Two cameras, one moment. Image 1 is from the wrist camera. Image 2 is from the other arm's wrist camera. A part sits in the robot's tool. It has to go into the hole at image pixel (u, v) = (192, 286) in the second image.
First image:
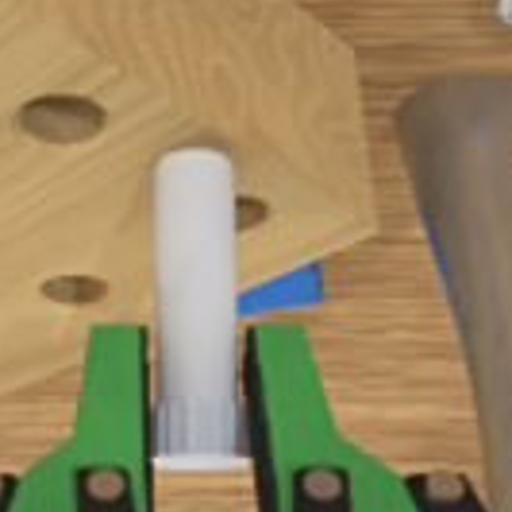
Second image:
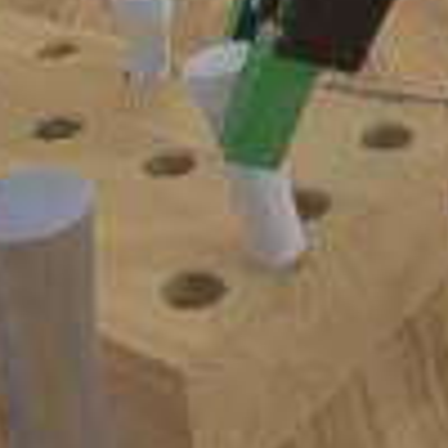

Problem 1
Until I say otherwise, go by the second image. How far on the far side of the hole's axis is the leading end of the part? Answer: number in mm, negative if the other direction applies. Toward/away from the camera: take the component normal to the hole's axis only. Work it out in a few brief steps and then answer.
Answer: The second image: tip at (277, 251), hole at (192, 286)
The first image: tip at (193, 163), hole at (229, 219)
Let g be the gap along the axis, d the offset away from the second image's camera, and s the offset to the right in the second image
s ≈ 18.3 mm
In the second image it looks 5.7 mm out along the axis: 0.82 g + 0.57 d - 0.03 s = 5.7
In the first image it looks -5.1 mm across the axis (right is positive): -0.98 d + 0.21 s = -5.1
Solving: g = 1.3 mm, d = 9.1 mm
=> 9.1
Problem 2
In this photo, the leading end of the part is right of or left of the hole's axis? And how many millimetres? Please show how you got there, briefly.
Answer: Tip at (277, 251), hole at (192, 286)
Gap along the axis ≈ 1.2 mm
Pushed straight in, it lands at (277, 255)
Its miss has a component of 86.9 px right
Scale that way ≈ 4.75 px/mm
Offset = 86.9 / 4.75 = 18.3 mm
=> 18.3 mm right
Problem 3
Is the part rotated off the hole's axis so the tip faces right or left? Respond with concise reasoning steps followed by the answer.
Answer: Tip at (277, 251)
30 mm back along its center line: (242, 130)
If it were straight, that would be at (270, 125)
The difference has a component of 28.5 px left
At about 4.98 px/mm, that's 28.5 / 4.98 = 5.7 mm
Its back end leans asin(5.7 / 30) = 11° that way, so its tip points right
=> Right
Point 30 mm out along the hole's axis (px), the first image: (240, 382)
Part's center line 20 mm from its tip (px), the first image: (195, 285)
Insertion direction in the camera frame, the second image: [0.06, 0.87, 0.49]
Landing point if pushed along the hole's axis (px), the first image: (193, 156)
